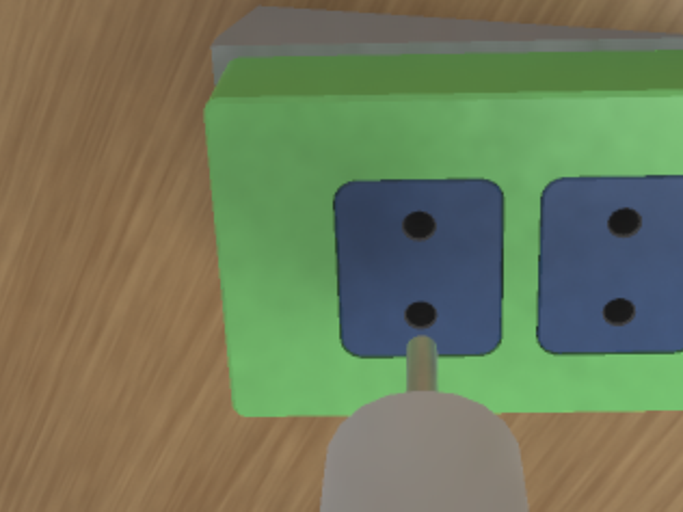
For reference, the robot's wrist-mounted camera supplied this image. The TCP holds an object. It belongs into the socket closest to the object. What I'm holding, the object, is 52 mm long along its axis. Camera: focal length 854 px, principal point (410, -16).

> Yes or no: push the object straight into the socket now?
Yes. It's lined up and straight, so push it straight in.
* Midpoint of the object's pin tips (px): (422, 399)
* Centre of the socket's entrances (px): (419, 271)
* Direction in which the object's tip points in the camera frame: [0.00, -0.29, 0.96]
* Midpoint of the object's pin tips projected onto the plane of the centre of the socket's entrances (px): (420, 271)
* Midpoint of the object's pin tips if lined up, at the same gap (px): (422, 399)
